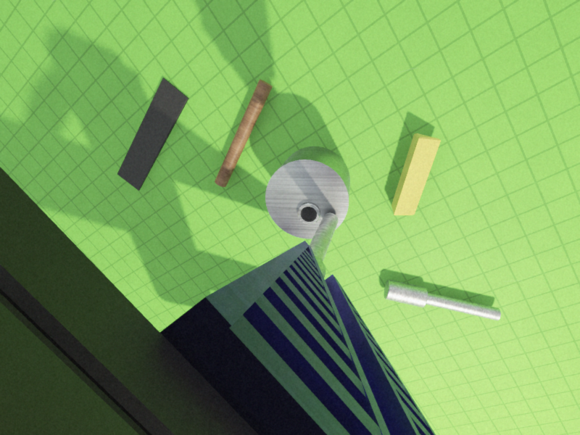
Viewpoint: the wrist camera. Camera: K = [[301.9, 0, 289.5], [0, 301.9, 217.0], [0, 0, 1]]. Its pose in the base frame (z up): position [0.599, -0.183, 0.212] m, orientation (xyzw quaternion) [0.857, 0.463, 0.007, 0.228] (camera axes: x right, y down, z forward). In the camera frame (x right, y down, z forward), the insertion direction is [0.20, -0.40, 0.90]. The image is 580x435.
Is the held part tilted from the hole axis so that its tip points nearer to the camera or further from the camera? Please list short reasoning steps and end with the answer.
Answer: If it were straight, the held part would be seen about 24° from end-on
It's seen about 27° from end-on
Its rear end leans 27 - 24 = 3° further from the camera, so its tip points nearer to the camera
Answer: Nearer

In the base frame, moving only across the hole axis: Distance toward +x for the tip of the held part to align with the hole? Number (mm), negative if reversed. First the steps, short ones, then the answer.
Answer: Move to the right ≈ -13.6 mm, along [0.74, 0.67, 0.00]
Move further from the camera ≈ 0.5 mm, along [0.67, -0.74, 0.00]
x: -13.6 × 0.74 + 0.5 × 0.67 = -9.7 mm
Answer: -9.7

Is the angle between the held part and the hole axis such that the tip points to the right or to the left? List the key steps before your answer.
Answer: Tip at (330, 220)
30 mm back along its center line: (319, 243)
If it were straight, that would be at (325, 243)
The difference has a component of 5.6 px to the left
At about 1.96 px/mm, that's 5.6 / 1.96 = 2.9 mm
Its rear end leans asin(2.9 / 30) = 6° that way, so its tip points to the right
Answer: Right

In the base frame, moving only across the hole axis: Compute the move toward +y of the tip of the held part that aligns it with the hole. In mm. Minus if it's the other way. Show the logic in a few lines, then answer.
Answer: Move to the right ≈ -13.6 mm, along [0.74, 0.67, 0.00]
Move further from the camera ≈ 0.5 mm, along [0.67, -0.74, 0.00]
y: -13.6 × 0.67 + 0.5 × -0.74 = -9.5 mm
Answer: -9.5

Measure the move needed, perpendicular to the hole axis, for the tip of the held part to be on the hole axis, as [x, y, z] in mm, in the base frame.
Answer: [-9.7, -9.5, 0.0]

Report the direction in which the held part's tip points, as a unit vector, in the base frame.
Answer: [0.05, 0.09, -0.99]
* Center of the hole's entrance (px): (308, 214)
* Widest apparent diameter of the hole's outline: 17 px
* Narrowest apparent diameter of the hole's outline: 15 px
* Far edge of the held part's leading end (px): (328, 226)
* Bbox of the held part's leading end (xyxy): [322, 212, 338, 227]
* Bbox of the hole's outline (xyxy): [300, 206, 316, 221]
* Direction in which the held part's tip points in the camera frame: [0.30, -0.40, 0.87]
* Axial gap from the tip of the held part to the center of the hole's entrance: 0.6 mm
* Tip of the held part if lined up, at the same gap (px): (308, 214)
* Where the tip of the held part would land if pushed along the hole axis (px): (330, 219)
